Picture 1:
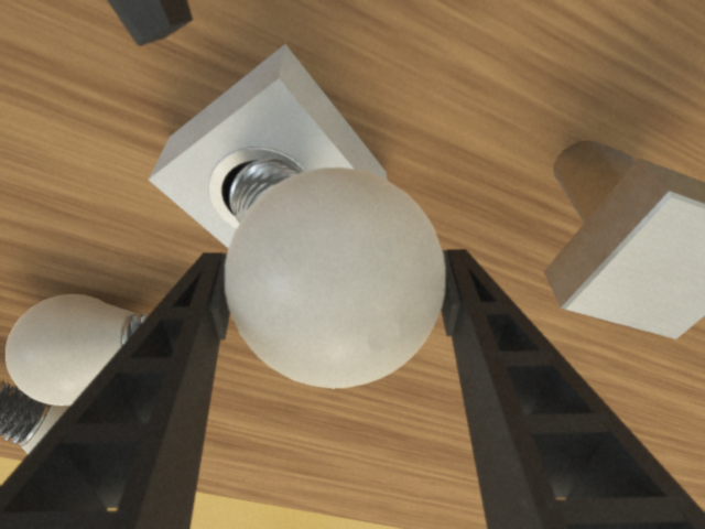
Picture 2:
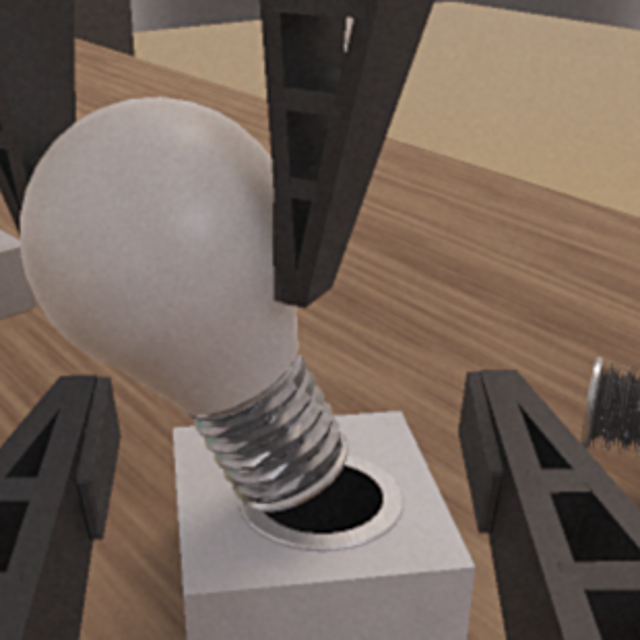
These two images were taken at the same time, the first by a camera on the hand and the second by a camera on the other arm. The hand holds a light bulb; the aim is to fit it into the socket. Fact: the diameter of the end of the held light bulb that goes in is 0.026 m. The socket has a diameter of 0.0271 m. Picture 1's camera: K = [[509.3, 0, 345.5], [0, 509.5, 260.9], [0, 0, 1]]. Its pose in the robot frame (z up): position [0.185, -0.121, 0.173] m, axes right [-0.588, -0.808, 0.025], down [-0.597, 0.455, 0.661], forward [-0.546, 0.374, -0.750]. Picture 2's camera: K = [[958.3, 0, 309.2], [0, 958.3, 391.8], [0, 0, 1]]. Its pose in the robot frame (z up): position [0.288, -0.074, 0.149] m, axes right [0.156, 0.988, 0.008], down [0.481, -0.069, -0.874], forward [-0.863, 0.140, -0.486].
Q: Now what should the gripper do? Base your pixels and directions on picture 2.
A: Swing the light bulb's tail end 25 deg to the right, pivoting on its leading end. Shift the light bulb 0.0056 m to the right and 0.0029 m away from the viewer. Then guide it straight in.
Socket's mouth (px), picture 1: [261, 195]
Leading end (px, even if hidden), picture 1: [269, 196]
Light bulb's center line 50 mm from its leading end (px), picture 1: [325, 265]
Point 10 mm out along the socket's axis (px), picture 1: [258, 213]
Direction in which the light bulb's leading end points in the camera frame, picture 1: [-0.39, -0.43, 0.81]
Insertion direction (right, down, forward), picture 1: [-0.02, -0.66, 0.75]
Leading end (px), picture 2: [294, 471]
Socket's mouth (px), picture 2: [321, 495]
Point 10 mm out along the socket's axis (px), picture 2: [321, 456]
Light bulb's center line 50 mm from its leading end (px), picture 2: [178, 268]
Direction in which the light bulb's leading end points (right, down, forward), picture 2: [0.42, 0.78, 0.46]
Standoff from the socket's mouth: 0.0081 m
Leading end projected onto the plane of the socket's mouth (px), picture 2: [294, 503]
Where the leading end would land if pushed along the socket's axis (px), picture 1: [271, 182]
